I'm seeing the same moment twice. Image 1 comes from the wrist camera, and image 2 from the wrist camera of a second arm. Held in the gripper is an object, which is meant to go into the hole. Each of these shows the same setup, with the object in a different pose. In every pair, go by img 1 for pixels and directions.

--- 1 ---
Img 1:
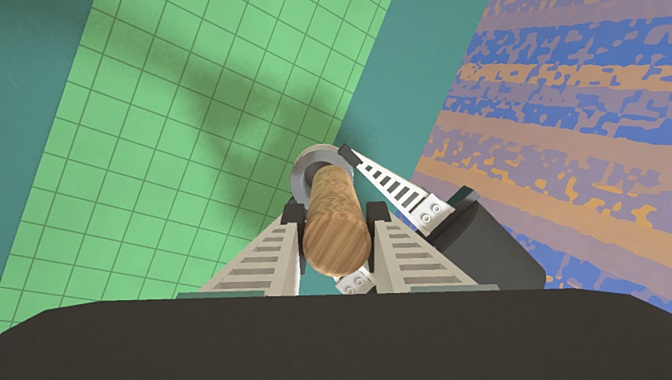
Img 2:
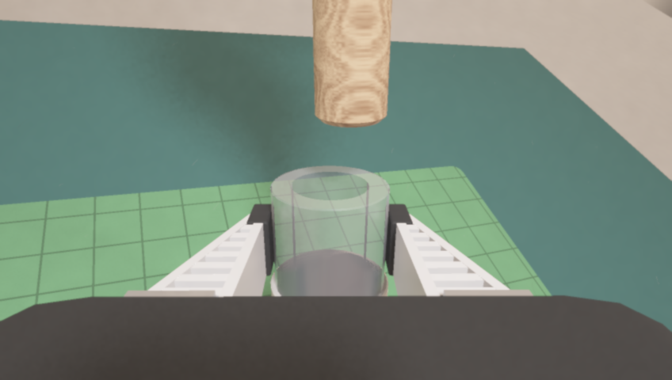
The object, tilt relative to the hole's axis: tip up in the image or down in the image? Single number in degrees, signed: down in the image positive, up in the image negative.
-2

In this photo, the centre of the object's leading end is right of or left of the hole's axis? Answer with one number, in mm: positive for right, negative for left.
5.9

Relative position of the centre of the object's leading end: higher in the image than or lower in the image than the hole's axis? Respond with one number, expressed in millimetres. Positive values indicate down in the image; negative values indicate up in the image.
-2.0

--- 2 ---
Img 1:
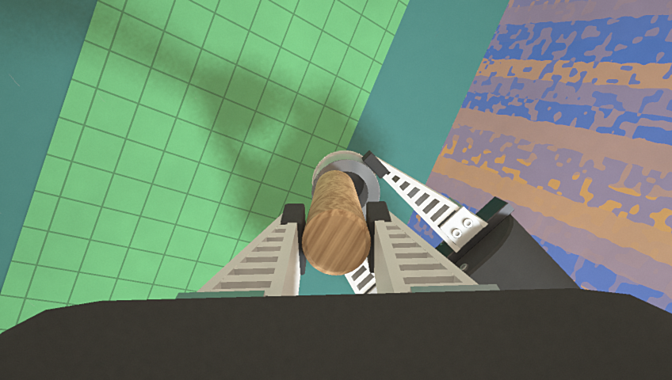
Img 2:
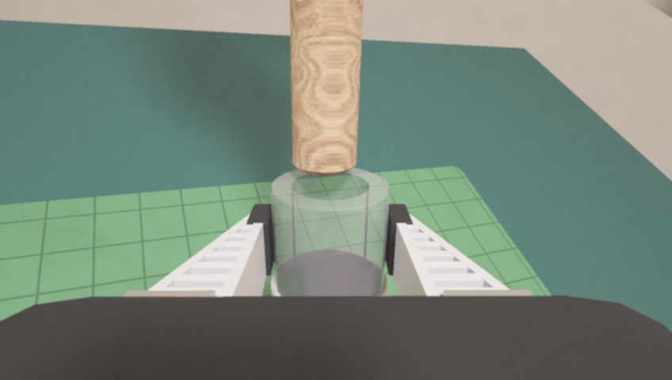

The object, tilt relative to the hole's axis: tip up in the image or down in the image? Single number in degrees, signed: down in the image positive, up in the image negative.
1

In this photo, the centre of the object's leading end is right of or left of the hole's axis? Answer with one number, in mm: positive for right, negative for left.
-5.7

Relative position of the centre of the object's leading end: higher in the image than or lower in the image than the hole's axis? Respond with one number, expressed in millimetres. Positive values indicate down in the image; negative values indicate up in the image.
-3.1

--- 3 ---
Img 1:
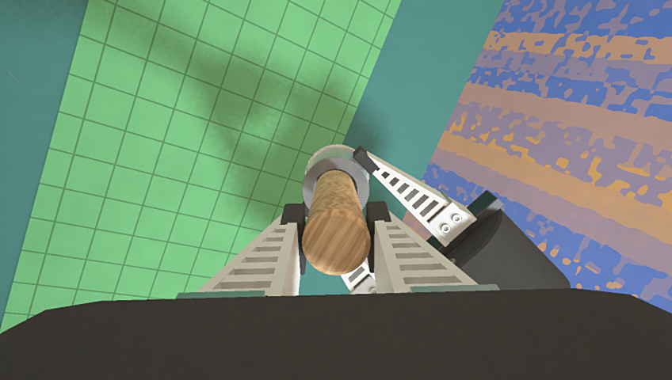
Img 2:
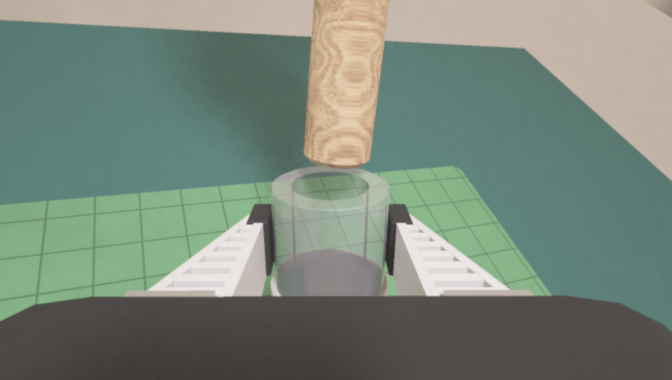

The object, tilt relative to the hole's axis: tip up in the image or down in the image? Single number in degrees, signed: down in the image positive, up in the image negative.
5

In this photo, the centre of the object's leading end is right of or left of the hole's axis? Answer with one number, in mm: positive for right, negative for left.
0.0

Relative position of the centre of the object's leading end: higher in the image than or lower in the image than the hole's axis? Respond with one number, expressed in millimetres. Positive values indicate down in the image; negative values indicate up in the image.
-2.6

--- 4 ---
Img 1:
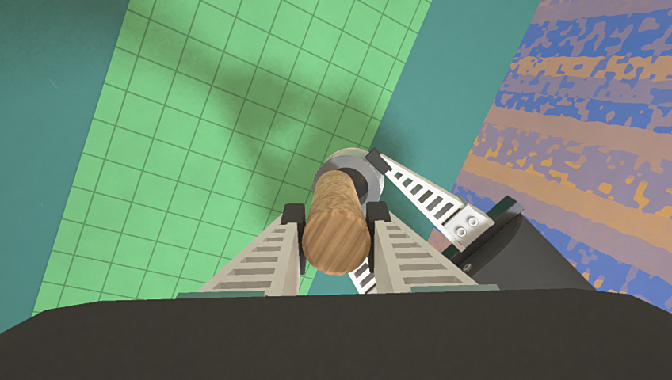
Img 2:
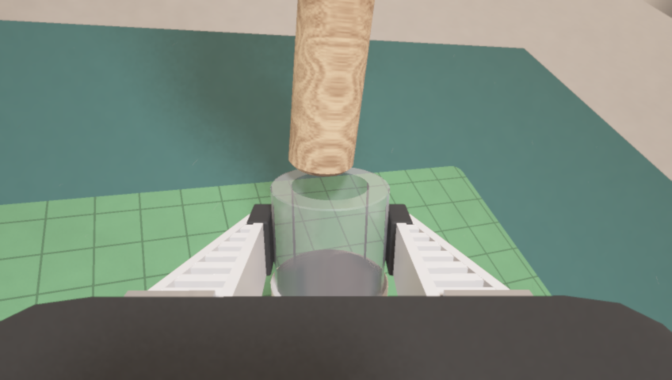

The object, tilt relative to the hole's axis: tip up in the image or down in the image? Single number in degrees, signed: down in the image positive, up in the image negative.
0

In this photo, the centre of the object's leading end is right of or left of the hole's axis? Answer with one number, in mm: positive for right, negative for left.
-5.3

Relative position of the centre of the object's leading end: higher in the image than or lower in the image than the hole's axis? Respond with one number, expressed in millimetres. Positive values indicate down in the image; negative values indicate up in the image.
-1.0

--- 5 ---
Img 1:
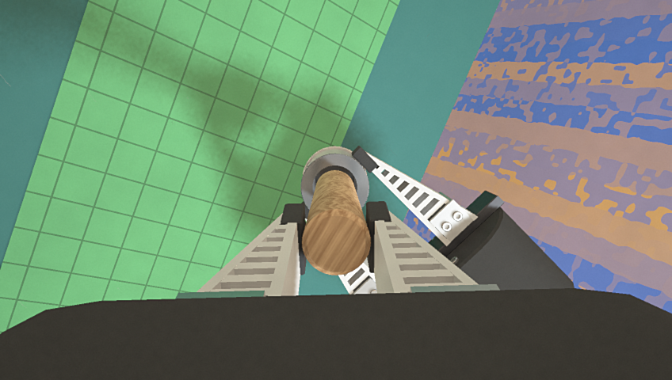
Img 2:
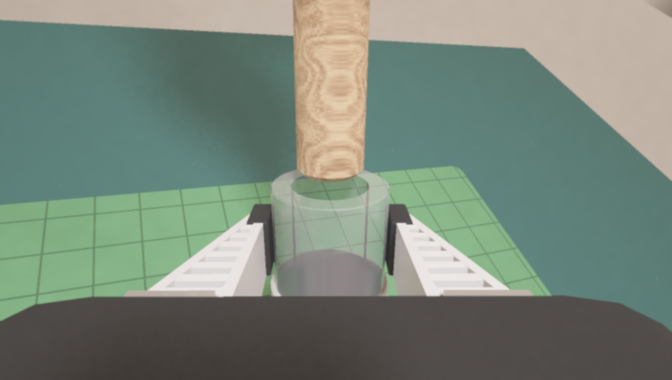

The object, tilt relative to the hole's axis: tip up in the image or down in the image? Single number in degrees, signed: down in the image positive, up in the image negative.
0

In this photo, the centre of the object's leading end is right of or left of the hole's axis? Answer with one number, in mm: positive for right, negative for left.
0.0

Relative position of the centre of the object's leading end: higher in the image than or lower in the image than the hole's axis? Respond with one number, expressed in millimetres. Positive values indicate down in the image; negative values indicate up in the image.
0.0
